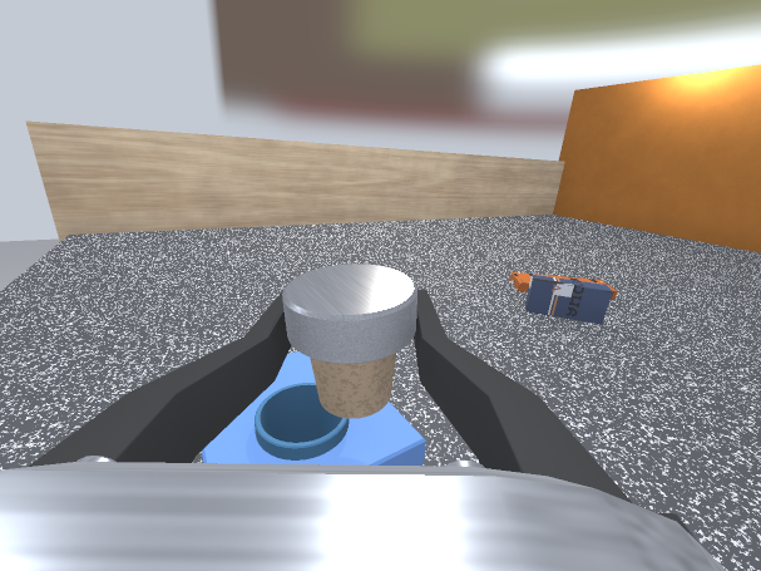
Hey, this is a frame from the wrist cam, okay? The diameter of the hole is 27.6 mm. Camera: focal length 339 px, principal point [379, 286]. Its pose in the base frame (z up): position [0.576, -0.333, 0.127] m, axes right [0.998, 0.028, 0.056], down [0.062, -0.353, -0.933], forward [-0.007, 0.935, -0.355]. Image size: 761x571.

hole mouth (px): [303, 410]
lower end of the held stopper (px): [355, 391]
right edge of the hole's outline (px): [344, 408]
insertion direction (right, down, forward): [-0.06, 0.93, 0.35]
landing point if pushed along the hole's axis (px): [354, 417]
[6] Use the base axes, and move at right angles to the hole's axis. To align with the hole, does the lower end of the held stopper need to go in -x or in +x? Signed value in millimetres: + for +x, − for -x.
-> -17
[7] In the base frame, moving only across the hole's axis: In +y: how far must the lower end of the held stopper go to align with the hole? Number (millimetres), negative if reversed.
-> 2
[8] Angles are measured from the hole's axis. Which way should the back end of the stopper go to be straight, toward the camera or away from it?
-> Away from the camera, by 2°.
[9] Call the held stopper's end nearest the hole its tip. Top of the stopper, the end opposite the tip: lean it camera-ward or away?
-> Away
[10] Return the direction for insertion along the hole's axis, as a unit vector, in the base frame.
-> [0.00, 0.00, -1.00]
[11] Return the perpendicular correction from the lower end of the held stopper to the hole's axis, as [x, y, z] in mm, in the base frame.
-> [-17.5, 1.5, 0.0]
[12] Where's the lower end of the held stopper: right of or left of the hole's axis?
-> right
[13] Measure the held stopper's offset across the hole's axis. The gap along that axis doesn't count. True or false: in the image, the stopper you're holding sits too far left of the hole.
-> False
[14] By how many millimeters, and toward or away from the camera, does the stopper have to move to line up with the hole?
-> 4 mm away from the camera.
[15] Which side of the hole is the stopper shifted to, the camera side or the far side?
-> The camera side, 4 mm.
